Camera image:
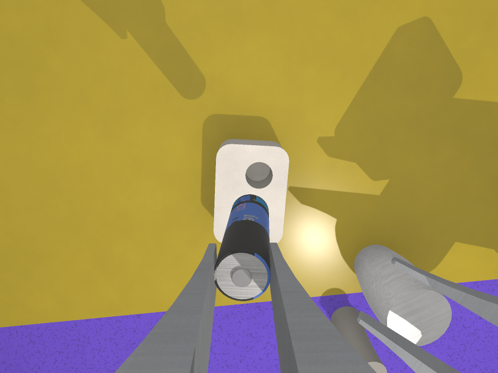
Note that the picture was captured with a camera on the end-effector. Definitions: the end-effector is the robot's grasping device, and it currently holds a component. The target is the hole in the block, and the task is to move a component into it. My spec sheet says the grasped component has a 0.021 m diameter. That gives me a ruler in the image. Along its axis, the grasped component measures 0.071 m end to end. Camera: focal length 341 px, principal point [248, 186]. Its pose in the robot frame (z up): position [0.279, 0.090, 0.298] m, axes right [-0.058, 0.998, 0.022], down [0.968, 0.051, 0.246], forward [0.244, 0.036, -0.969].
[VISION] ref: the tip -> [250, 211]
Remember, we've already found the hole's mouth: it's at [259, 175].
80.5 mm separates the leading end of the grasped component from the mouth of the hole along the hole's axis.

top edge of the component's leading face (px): [250, 194]
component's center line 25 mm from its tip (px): [247, 229]
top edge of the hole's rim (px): [259, 162]
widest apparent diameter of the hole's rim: 27 px
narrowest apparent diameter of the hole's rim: 26 px
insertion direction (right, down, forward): [-0.02, -0.25, 0.97]
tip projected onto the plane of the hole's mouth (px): [247, 179]
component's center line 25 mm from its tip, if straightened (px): [251, 228]

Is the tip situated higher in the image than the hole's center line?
no

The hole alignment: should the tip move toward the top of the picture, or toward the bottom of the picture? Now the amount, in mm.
3.3 mm up

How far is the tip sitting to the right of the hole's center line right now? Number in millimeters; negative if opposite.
-9.1

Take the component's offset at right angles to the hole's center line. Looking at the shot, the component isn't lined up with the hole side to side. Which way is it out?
Left

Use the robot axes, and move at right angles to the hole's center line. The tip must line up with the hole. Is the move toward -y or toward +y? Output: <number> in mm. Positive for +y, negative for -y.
8.9

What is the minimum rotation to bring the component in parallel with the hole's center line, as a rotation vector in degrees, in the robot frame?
[-4, -1, 0]

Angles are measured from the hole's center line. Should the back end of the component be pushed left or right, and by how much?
Right, 4°

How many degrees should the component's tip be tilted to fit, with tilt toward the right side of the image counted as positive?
-4°

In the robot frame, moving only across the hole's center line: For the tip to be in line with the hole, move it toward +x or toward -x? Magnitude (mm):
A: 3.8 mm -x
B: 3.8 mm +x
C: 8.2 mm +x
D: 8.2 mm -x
A
